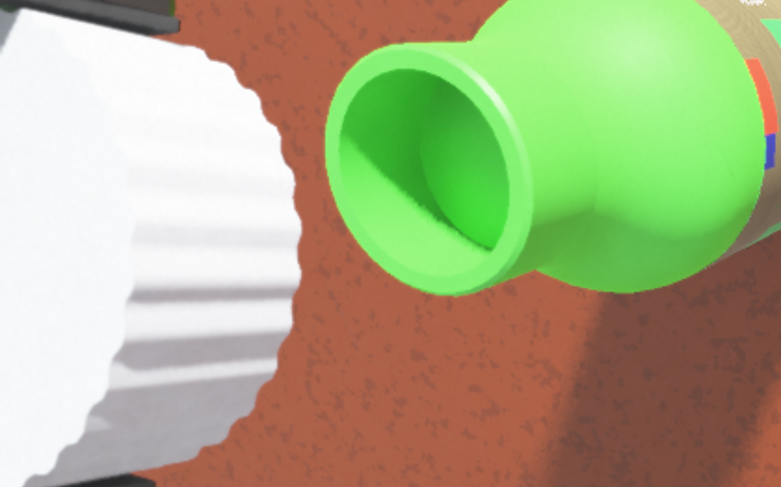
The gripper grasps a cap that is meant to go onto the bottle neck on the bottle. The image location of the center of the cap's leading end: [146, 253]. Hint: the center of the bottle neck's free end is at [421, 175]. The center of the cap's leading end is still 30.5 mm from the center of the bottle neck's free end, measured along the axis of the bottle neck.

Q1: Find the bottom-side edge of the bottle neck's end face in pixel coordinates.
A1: [458, 291]
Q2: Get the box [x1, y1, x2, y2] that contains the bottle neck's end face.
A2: [325, 49, 524, 292]
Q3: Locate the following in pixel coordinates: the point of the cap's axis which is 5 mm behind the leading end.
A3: [77, 252]
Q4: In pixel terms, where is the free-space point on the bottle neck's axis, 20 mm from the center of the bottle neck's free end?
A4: [259, 207]
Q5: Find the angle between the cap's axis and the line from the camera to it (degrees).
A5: 59 deg
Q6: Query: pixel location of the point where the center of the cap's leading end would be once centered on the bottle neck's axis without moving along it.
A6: [142, 231]
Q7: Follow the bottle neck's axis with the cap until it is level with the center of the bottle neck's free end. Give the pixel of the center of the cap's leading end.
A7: [423, 191]
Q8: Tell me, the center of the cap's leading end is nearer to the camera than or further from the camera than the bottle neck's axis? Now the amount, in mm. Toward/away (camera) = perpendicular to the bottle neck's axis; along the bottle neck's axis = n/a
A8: further, 0.5 mm
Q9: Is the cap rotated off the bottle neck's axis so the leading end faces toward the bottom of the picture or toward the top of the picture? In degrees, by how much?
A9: down, 15 deg
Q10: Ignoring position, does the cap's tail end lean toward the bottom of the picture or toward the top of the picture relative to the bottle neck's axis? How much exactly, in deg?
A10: up, 15 deg
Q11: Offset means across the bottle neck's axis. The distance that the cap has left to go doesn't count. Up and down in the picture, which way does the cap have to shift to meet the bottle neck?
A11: Up
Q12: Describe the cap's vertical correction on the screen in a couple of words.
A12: Move it up
